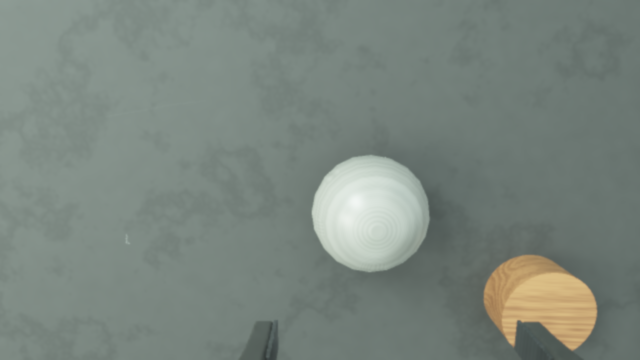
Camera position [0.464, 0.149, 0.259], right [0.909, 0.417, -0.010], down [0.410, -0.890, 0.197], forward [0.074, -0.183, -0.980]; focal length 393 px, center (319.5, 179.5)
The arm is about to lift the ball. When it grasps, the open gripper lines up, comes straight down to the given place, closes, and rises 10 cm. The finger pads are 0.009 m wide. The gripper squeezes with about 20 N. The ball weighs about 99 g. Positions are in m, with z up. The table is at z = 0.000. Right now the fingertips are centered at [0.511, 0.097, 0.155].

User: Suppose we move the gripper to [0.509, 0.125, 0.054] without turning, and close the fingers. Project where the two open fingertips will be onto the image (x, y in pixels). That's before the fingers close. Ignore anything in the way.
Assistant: [316, 179] and [446, 178]

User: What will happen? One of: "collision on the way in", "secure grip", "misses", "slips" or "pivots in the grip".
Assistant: slips

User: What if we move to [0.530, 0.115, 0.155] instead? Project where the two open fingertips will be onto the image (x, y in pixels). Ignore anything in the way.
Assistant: [363, 309] and [604, 310]

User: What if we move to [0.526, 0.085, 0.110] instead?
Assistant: [312, 308] and [479, 309]
